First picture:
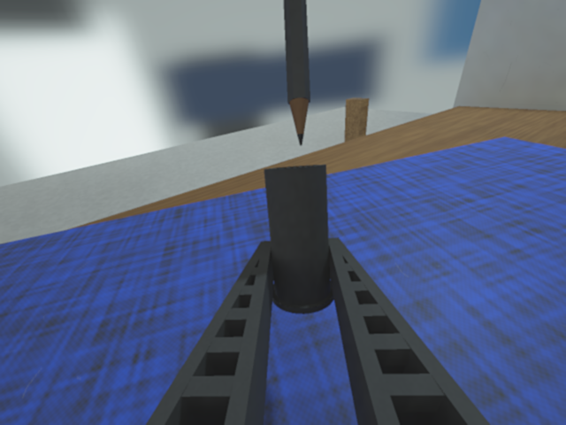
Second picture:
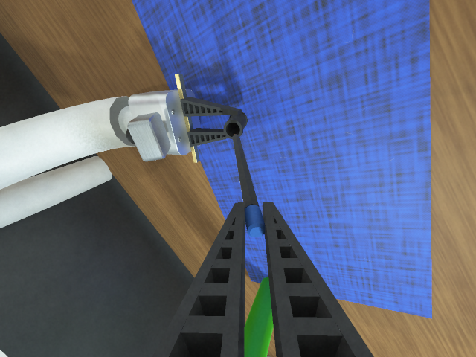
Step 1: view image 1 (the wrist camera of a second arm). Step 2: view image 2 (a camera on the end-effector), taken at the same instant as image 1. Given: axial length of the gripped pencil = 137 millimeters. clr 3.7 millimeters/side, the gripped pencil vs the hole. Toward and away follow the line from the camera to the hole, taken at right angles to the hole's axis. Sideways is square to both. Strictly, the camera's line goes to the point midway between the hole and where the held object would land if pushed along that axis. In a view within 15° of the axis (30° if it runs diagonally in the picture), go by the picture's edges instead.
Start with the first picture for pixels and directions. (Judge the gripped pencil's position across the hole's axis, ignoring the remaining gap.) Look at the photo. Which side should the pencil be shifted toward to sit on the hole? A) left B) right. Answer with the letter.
A
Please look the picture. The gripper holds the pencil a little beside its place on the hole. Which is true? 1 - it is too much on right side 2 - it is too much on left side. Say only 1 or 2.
1
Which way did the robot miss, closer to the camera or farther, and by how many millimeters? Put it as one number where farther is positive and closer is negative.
+3 mm
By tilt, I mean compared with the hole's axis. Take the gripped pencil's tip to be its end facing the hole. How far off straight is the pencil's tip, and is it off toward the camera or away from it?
11°, toward the camera
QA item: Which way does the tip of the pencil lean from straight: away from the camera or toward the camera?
The tip leans 11° toward the camera.
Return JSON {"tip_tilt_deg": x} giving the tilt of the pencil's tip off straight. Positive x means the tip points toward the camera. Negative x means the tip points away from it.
{"tip_tilt_deg": 11}
